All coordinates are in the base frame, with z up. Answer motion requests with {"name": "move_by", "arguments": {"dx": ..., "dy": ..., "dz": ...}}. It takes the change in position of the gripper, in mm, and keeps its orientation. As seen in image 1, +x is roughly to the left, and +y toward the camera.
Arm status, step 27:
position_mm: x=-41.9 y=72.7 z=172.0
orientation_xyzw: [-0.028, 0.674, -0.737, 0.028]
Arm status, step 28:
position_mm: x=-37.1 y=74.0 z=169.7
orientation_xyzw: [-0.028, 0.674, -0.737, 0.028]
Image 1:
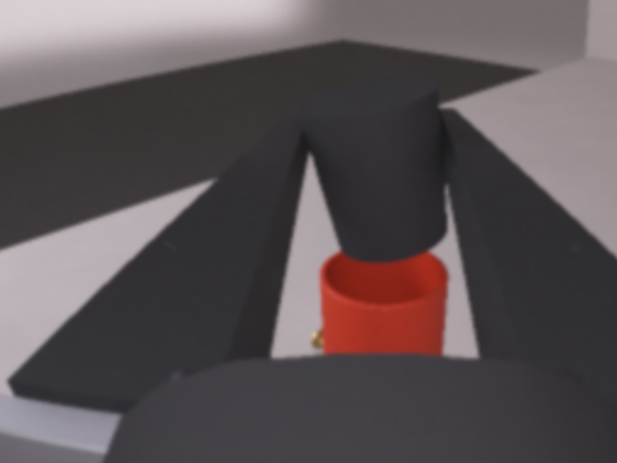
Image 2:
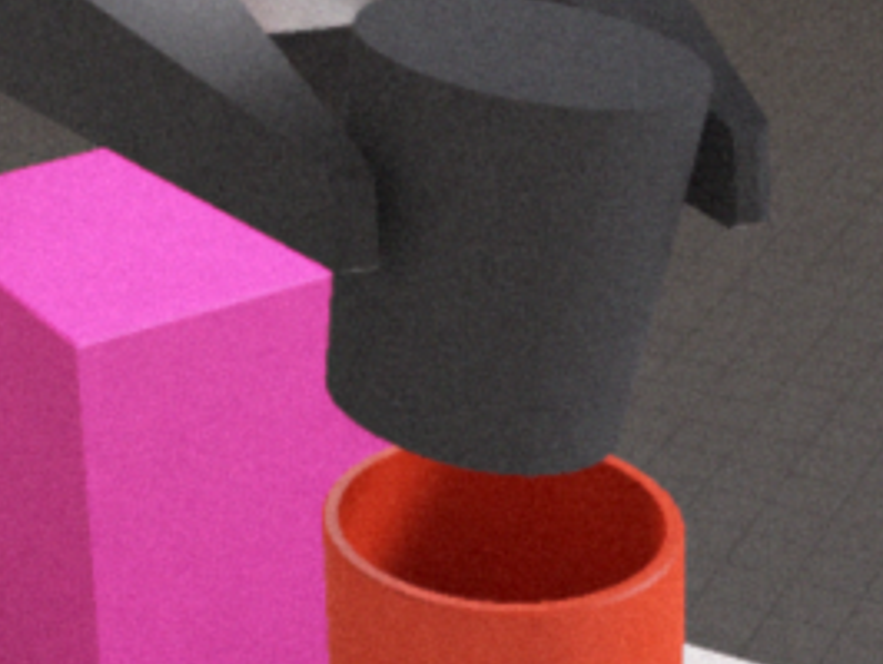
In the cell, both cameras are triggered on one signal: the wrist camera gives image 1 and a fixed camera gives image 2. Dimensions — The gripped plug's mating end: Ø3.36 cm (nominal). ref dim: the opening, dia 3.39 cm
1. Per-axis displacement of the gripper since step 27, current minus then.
x=4.8 y=1.3 z=-2.3
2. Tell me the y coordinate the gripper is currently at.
74.0 mm
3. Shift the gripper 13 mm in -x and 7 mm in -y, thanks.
{"name": "move_by", "arguments": {"dx": -13.0, "dy": -7.0, "dz": 0.0}}
